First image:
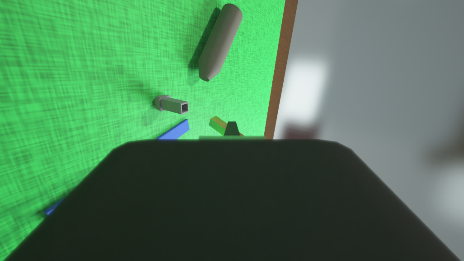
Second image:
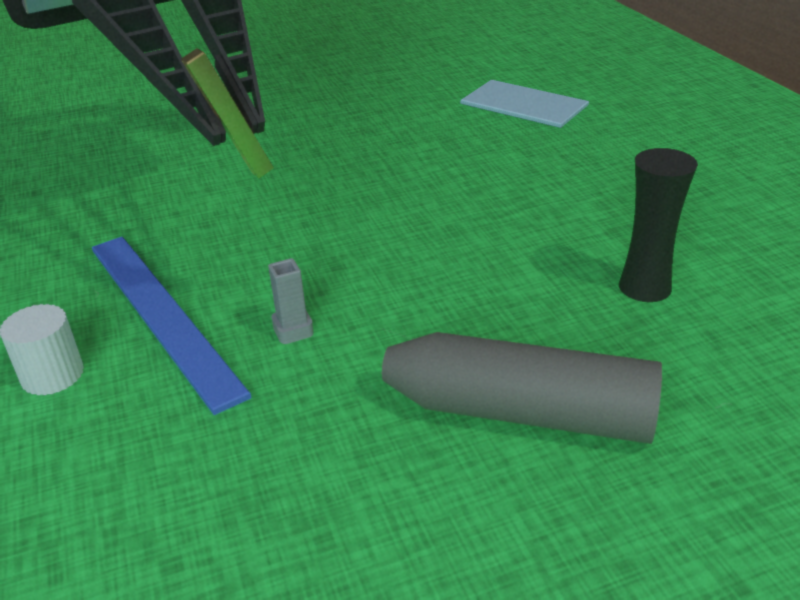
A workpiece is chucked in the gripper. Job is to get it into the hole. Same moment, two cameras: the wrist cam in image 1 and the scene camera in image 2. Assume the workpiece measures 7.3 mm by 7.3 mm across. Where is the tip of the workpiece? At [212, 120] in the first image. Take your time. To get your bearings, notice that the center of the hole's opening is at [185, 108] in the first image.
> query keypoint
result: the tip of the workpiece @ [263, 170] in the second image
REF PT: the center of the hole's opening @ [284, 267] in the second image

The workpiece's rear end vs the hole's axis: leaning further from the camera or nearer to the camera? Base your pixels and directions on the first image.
Further

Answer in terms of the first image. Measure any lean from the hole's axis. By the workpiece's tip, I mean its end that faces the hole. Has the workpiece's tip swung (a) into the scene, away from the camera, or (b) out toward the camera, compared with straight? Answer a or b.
b

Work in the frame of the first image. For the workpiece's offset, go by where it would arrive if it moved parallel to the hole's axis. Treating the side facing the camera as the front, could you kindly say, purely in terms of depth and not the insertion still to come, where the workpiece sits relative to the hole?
In front of it

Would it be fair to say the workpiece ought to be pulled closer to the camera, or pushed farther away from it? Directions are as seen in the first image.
pushed

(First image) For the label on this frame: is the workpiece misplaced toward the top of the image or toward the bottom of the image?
Bottom

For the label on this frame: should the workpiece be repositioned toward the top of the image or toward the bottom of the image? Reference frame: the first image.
Top

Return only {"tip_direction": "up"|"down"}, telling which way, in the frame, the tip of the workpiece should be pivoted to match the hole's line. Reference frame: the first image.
{"tip_direction": "down"}
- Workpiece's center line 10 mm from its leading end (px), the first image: [221, 126]
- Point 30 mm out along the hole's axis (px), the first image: [210, 114]
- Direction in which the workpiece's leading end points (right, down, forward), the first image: [-0.78, -0.56, 0.28]
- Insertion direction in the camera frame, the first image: [-0.87, -0.24, 0.43]
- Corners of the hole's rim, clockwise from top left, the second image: [272, 265], [290, 260], [296, 269], [278, 274]
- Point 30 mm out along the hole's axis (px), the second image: [274, 202]
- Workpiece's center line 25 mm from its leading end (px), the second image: [231, 118]
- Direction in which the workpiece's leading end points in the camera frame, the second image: [0.37, 0.67, 0.65]
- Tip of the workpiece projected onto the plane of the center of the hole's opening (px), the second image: [275, 255]
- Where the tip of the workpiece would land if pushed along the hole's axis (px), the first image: [177, 110]
